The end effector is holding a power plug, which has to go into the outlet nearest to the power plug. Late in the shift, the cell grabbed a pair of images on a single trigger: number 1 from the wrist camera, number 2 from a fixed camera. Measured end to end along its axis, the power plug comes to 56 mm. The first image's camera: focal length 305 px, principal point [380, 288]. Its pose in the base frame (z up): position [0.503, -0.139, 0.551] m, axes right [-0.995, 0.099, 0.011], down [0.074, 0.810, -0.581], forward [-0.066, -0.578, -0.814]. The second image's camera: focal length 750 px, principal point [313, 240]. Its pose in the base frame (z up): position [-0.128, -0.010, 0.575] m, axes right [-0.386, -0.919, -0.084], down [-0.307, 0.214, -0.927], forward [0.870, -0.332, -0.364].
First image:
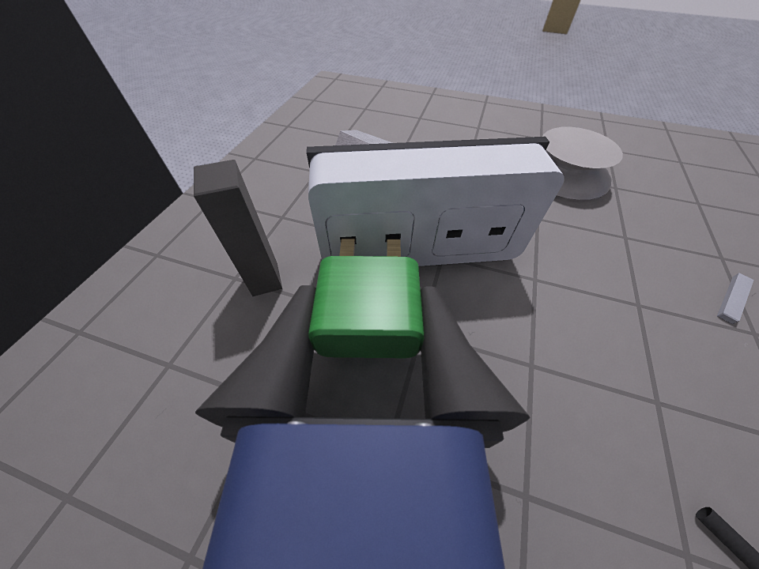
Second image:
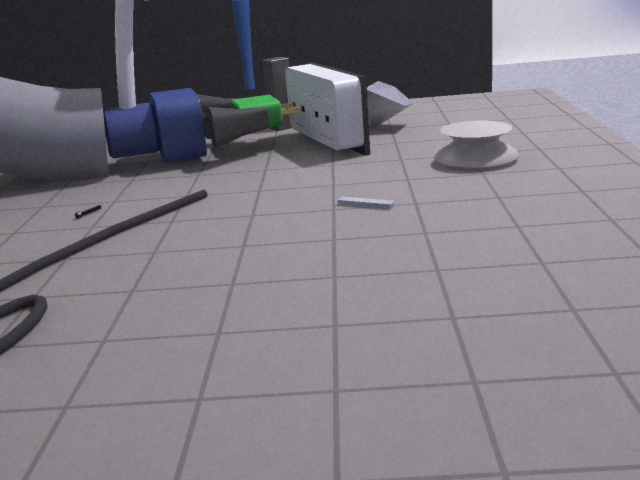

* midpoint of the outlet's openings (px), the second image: [298, 107]
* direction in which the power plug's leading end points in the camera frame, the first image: [0.01, -0.81, 0.58]
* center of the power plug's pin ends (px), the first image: [371, 241]
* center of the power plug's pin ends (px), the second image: [296, 107]
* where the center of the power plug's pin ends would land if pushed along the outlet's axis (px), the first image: [370, 238]
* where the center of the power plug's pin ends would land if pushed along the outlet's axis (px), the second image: [298, 106]
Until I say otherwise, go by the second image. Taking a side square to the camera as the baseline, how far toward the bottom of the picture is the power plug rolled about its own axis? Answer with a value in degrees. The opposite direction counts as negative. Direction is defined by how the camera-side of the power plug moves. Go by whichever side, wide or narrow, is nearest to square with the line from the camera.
+11
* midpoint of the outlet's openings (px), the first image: [370, 239]
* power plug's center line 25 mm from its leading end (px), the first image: [369, 282]
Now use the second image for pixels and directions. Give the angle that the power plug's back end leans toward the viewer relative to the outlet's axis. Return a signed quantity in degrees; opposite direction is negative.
-6
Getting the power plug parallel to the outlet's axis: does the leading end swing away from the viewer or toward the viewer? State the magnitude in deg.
6 degrees away
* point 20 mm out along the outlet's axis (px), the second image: [277, 110]
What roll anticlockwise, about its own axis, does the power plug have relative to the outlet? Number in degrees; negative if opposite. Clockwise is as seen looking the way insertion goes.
0
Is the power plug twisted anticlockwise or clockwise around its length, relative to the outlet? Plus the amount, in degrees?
0 degrees
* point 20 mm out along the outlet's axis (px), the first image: [374, 270]
